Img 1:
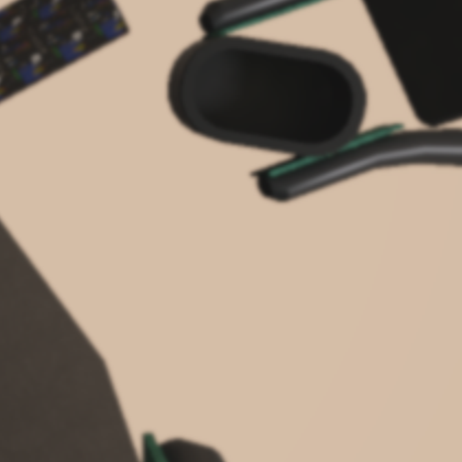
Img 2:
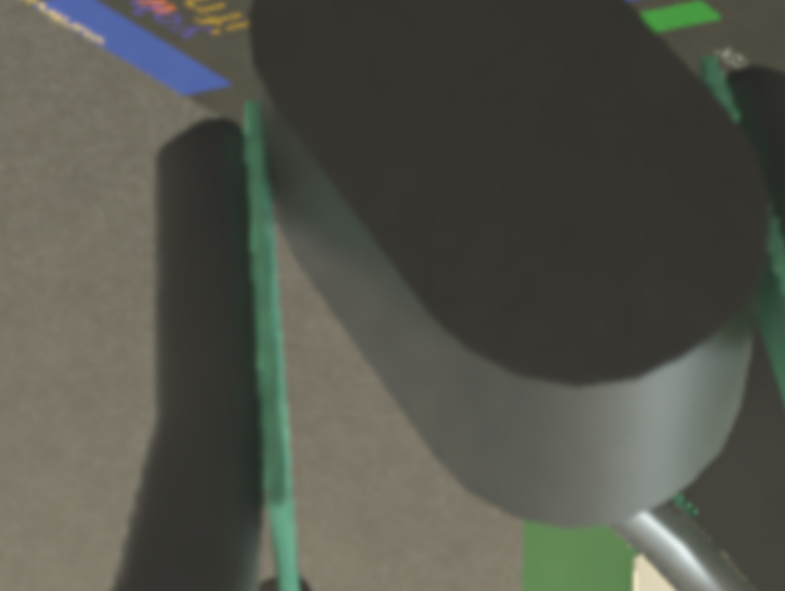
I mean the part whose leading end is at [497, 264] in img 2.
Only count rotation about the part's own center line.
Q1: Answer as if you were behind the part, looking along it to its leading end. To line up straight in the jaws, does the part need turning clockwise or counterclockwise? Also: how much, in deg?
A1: 29° clockwise
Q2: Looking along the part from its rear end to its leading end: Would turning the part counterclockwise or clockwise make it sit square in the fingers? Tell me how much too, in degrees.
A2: 29° clockwise
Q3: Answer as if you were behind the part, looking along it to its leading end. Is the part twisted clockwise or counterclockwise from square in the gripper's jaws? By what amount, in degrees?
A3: 29° counterclockwise
